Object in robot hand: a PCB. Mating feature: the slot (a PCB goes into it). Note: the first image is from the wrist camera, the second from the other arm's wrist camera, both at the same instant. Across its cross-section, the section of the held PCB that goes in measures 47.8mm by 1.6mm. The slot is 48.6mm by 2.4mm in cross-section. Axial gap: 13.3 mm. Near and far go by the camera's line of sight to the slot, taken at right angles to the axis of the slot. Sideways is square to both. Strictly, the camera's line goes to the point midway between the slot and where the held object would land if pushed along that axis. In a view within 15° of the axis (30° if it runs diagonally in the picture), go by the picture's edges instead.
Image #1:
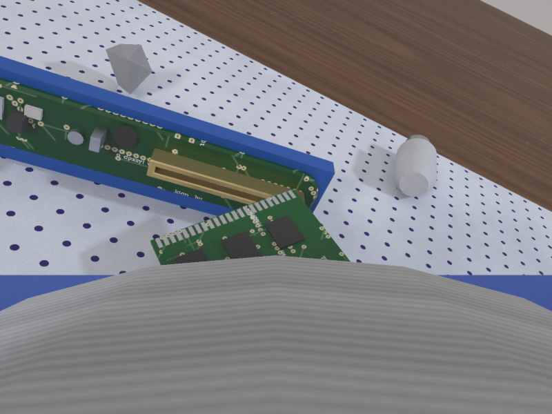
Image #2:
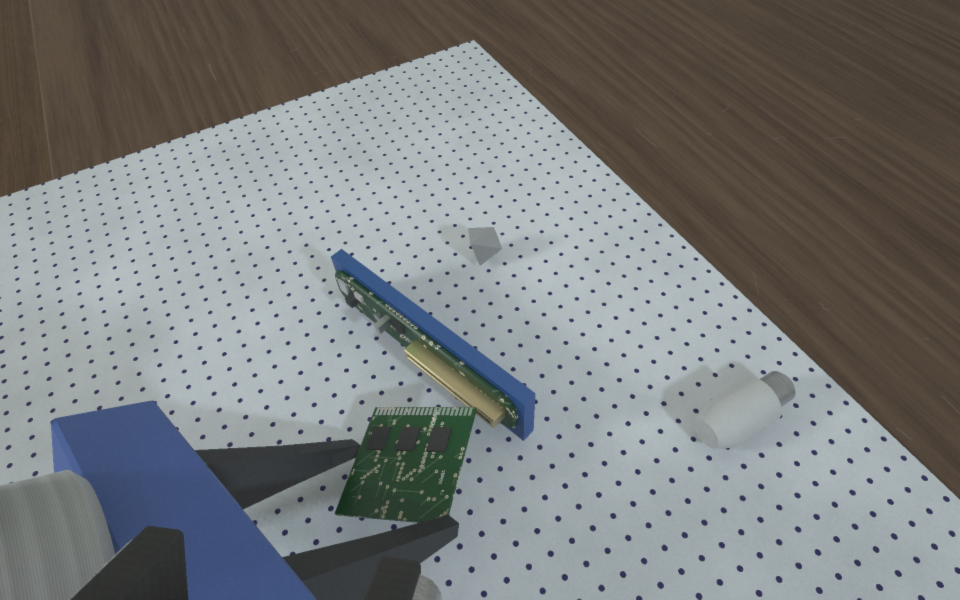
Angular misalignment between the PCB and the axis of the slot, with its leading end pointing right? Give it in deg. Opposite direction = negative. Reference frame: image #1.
-29
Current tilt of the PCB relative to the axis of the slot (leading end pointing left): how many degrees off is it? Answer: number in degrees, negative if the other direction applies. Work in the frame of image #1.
29
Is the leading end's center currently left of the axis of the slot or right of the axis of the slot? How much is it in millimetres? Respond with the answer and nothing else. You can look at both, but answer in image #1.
0.3 mm right
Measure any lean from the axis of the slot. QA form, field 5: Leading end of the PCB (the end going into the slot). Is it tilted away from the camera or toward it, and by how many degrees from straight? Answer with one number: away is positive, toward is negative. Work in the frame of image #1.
-4°
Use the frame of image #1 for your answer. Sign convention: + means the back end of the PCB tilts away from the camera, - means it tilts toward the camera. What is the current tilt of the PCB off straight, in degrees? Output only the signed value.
+4
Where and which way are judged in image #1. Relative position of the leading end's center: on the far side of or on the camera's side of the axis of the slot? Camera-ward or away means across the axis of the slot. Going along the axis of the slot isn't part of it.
camera's side
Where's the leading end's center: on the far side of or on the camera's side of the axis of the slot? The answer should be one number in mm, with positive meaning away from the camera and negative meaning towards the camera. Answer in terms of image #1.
-1.4
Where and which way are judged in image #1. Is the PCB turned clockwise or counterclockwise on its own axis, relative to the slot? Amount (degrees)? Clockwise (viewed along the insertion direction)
20° counterclockwise
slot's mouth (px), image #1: [227, 191]
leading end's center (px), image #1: [225, 214]
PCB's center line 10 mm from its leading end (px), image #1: [239, 237]
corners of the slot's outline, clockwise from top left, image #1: [155, 167], [297, 208], [294, 213], [153, 173]
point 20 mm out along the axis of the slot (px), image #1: [222, 232]
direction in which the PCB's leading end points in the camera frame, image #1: [-0.47, -0.66, 0.58]
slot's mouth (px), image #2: [447, 387]
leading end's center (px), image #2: [424, 407]
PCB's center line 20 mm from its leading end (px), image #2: [410, 451]
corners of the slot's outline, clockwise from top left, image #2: [407, 354], [489, 420], [489, 423], [408, 357]
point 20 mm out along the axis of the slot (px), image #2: [413, 420]
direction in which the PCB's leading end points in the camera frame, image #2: [0.23, -0.75, 0.62]
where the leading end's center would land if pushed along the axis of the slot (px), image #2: [446, 386]
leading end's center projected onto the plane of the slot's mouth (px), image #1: [229, 188]
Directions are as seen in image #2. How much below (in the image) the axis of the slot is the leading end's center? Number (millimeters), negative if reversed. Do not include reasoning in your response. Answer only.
-0.5
